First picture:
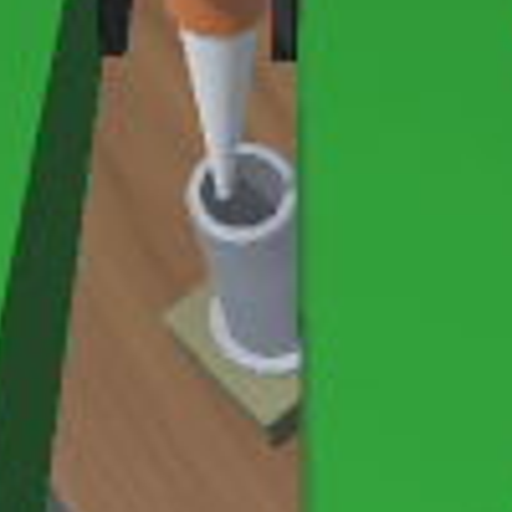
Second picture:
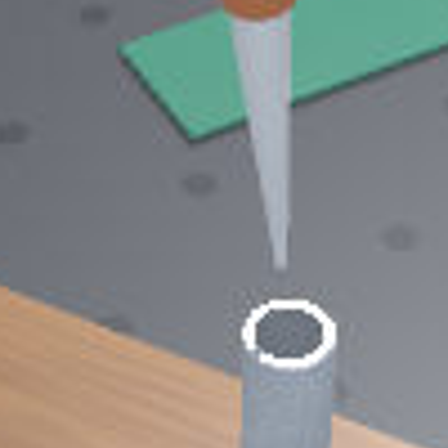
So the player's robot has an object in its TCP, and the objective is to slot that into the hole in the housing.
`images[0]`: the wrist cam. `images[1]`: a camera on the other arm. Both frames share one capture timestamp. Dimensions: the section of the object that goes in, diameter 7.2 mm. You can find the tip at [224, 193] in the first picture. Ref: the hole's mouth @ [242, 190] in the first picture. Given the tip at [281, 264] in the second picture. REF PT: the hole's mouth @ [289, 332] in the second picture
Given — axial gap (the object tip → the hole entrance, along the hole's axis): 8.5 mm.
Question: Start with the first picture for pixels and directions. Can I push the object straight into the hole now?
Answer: No. Tilt the object's upper end 4° left, pivoting on its tip. Move the object 1.9 mm right and 3.6 mm to the far side. Then slide it straight in.
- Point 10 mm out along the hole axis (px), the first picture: [234, 154]
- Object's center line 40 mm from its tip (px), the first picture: [218, 17]
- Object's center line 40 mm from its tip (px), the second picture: [261, 23]
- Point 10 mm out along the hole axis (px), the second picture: [291, 278]
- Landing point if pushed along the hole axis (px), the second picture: [280, 310]
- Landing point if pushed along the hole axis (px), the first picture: [232, 222]
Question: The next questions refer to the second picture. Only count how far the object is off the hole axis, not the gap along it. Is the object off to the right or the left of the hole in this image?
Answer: The left
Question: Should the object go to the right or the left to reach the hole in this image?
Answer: The right
